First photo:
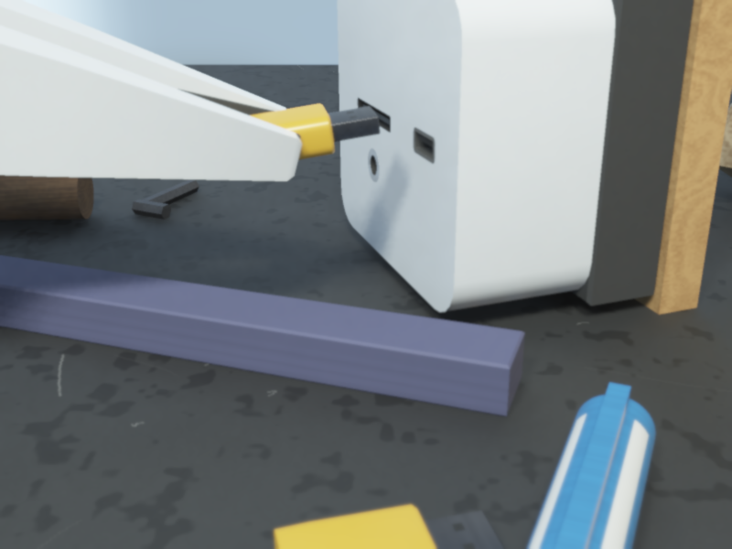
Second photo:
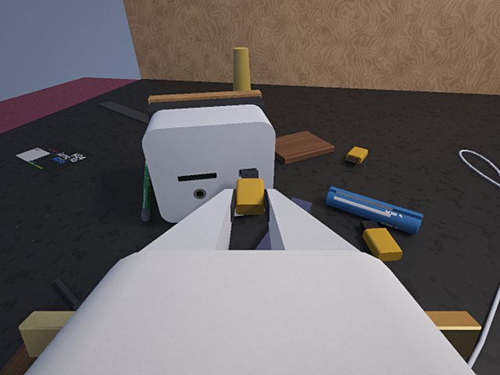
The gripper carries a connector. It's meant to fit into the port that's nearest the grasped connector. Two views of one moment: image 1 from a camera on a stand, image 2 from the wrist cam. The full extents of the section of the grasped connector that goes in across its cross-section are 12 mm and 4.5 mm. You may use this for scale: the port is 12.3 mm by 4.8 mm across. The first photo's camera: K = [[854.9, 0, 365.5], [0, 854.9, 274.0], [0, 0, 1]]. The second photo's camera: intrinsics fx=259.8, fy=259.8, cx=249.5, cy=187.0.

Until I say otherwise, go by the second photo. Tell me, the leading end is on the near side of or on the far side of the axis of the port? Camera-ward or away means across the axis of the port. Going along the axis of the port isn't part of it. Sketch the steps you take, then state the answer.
The second photo: leading end at (250,172), port at (247,172)
The first photo: leading end at (375,119), port at (423,145)
Let g be the gap along the axis, d the offset away from the second photo's camera, and s the offset to the right in the second photo
s ≈ 1.5 mm
In the second photo it looks 0.7 mm out along the axis: 0.53 g + 0.85 d - 0.01 s = 0.7
In the first photo it looks 11.6 mm out along the axis: 0.92 g + 0.01 d - 0.38 s = 11.6
Solving: g = 13.3 mm, d = -7.5 mm
Answer: near side

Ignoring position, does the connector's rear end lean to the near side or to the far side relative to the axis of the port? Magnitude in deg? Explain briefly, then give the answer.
Leading end at (250,172)
30 mm back along its center line: (250,202)
If it were straight, that would be at (257,197)
The difference has a component of 3.0 px to the far side
At about 1.25 px/mm, that's 3.0 / 1.25 = 2.4 mm
Its rear end leans asin(2.4 / 30) = 5° that way, so its leading end points to the near side
Answer: 5 deg to the far side

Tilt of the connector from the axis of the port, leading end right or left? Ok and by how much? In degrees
11 deg right
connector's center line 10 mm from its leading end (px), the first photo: (336,126)
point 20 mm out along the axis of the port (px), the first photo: (350,152)
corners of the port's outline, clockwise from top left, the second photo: (239,170), (255,168), (255,174), (240,175)
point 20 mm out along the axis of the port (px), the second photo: (252,186)
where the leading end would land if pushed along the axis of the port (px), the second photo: (247,163)
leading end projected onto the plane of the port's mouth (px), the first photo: (423,115)
